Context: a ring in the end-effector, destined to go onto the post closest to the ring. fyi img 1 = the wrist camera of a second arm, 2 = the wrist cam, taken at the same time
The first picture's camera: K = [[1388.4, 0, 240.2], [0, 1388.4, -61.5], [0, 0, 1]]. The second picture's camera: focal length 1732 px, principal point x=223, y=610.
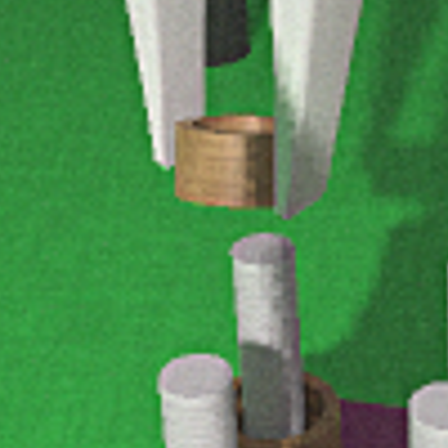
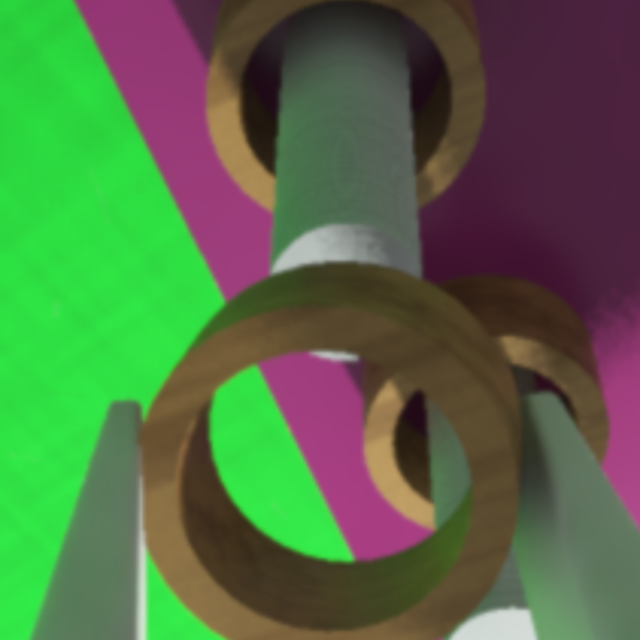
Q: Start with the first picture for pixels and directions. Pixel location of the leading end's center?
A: x=245, y=194

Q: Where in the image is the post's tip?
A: x=263, y=249

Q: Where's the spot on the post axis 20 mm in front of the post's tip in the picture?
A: x=257, y=164

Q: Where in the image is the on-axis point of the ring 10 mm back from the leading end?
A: x=245, y=146

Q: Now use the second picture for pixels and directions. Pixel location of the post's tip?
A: x=345, y=293

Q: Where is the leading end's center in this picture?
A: x=343, y=435

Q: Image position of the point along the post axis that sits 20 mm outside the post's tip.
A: x=345, y=420

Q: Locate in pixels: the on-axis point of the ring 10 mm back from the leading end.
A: x=329, y=476

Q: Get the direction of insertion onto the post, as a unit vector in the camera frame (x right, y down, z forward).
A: [0.05, -0.65, 0.76]

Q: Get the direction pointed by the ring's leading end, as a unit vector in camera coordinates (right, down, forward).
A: [0.18, -0.41, 0.89]

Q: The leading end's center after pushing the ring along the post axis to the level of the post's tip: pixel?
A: x=343, y=339

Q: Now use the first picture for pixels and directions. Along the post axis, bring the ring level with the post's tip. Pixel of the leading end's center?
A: x=249, y=258

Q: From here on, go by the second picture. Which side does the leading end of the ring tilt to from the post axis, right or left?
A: right

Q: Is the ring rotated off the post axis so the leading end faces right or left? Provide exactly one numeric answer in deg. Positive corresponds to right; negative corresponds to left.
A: 6.6

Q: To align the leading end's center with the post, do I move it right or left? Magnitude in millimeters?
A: 0 mm

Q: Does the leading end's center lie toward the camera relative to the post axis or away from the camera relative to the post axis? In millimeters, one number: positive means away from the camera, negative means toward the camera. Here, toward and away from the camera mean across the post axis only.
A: 5

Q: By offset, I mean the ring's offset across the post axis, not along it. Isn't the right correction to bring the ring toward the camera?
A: Yes

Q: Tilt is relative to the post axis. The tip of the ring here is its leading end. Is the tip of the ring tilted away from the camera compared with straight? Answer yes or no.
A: yes
